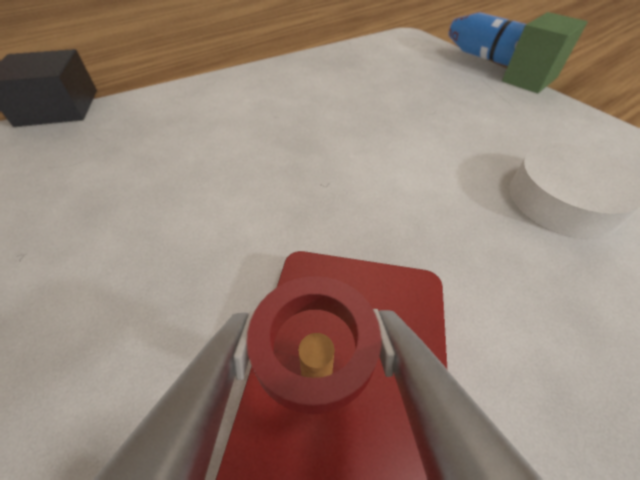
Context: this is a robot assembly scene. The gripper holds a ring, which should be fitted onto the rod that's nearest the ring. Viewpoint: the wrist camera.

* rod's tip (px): (316, 349)
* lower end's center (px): (314, 346)
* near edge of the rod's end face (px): (316, 367)
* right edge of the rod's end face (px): (334, 349)
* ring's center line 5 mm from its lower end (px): (314, 335)
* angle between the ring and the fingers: 57°
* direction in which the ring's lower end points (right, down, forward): [0.00, 0.64, 0.77]
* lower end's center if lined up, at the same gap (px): (316, 328)
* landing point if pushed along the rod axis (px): (314, 366)
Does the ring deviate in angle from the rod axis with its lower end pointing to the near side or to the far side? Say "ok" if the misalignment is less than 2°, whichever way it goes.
ok
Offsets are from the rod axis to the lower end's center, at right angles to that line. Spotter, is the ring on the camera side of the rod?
Yes
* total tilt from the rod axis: 0°
